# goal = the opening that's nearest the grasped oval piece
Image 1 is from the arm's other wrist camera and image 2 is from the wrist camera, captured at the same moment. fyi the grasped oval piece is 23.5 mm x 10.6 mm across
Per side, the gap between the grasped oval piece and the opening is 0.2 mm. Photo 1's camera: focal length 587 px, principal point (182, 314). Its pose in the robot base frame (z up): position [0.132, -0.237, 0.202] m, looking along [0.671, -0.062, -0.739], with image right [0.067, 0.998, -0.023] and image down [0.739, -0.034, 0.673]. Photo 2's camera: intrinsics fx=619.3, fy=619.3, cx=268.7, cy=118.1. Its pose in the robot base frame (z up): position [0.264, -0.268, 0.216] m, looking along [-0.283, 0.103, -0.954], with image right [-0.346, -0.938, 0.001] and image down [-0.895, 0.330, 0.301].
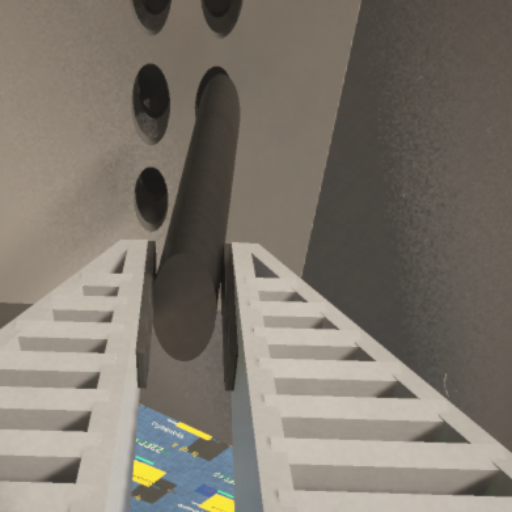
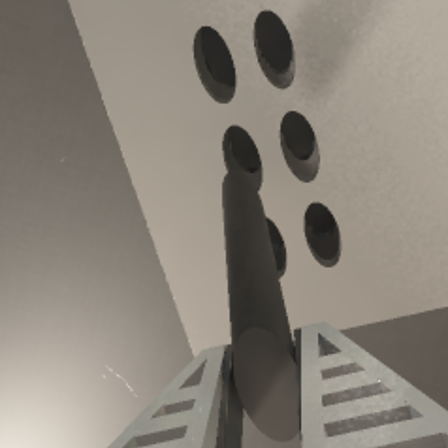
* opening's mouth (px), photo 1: (214, 108)
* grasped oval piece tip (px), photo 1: (218, 121)
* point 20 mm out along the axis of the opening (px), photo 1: (215, 140)
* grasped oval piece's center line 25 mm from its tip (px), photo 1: (209, 169)
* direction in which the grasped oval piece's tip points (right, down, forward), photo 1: [0.12, -0.67, 0.73]
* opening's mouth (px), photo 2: (242, 161)
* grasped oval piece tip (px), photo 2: (243, 208)
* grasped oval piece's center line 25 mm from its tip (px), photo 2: (250, 251)
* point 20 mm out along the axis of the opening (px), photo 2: (239, 187)
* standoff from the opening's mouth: 20.9 mm
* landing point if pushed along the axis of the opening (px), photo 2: (246, 178)
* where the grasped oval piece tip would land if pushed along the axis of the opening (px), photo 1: (217, 88)

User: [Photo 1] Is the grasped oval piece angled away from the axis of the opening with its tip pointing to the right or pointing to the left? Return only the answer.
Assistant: right

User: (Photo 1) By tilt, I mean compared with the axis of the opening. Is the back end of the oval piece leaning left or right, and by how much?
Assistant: Left, 5.8°

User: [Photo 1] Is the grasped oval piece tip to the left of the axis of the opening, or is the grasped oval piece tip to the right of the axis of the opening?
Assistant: right

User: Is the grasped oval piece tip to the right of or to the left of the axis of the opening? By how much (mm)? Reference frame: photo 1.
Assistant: 1.1 mm right

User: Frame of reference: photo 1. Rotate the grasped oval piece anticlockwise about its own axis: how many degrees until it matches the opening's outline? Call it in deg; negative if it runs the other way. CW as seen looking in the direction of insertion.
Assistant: -0.8

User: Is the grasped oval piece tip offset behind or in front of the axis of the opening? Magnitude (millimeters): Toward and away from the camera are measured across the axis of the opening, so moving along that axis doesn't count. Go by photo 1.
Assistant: 5.7 mm in front
